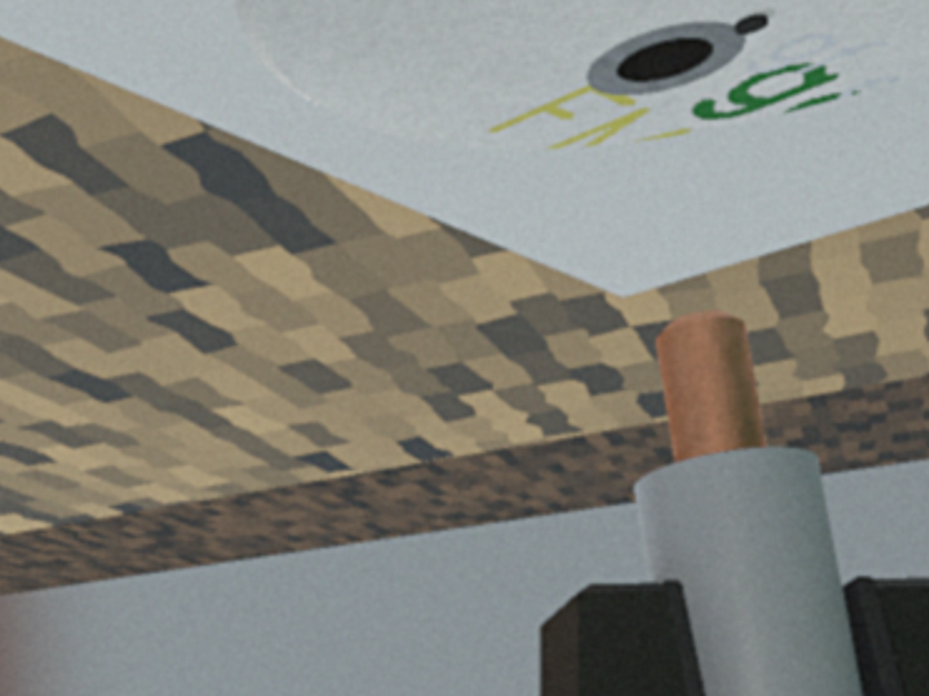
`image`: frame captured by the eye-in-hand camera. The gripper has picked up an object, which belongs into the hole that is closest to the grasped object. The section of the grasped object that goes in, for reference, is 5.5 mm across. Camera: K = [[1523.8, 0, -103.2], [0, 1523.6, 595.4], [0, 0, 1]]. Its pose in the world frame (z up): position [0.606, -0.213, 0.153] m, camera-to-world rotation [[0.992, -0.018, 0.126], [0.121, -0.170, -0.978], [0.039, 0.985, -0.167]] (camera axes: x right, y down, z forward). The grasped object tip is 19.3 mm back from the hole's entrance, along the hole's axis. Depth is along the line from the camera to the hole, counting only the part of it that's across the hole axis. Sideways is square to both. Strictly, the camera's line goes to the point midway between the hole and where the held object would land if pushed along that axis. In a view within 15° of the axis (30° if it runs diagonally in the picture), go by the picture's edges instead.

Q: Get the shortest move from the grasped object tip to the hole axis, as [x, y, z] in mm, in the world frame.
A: [-0.1, 0.2, 0.0]
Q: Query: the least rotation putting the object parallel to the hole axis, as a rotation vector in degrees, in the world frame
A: [4, 1, 0]
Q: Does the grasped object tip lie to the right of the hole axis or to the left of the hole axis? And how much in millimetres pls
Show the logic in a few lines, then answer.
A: Tip at (698, 322), hole at (664, 59)
Gap along the axis ≈ 19.3 mm
Pushed straight in, it lands at (663, 61)
Its miss has a component of 1.1 px to the left
Scale that way ≈ 16.22 px/mm
Offset = 1.1 / 16.22 = 0.1 mm
Answer: 0.1 mm left
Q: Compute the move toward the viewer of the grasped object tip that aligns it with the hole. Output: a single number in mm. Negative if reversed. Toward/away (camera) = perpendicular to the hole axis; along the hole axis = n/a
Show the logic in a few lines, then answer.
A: Tip at (698, 322), hole at (664, 59)
Gap along the axis ≈ 19.3 mm
Pushed straight in, it lands at (663, 61)
Its miss has a component of 1.4 px away from the viewer
Scale that way ≈ 6.12 px/mm
Offset = 1.4 / 6.12 = 0.2 mm
Answer: +0.2
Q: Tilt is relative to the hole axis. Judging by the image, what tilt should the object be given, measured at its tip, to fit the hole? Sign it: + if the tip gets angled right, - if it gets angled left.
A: 2°
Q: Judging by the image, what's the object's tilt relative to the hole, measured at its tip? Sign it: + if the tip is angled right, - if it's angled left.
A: -2°
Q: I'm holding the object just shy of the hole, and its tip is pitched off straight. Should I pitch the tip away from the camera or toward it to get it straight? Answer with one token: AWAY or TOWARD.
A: TOWARD
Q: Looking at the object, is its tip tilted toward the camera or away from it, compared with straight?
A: away
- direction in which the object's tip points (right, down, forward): [-0.03, -0.97, 0.24]
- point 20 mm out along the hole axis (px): (700, 330)
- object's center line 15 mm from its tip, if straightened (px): (726, 535)
